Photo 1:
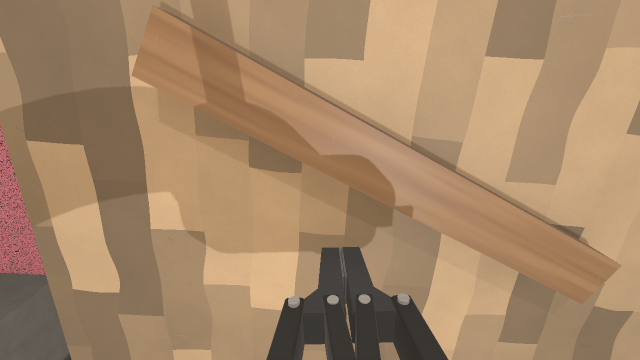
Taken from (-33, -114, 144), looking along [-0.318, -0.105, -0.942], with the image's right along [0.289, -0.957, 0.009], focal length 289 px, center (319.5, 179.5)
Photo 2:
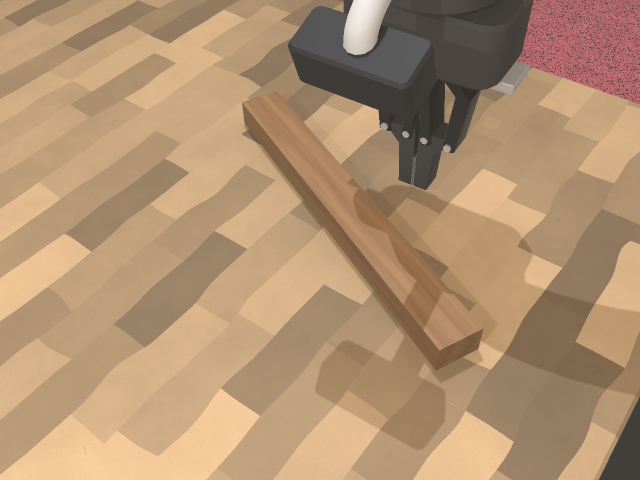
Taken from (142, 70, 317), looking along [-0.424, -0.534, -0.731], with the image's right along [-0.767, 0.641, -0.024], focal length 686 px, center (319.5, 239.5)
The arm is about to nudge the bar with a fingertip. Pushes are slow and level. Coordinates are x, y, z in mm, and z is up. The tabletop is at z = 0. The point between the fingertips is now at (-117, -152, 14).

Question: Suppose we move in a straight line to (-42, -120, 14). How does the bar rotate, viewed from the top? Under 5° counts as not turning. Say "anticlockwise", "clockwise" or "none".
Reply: clockwise
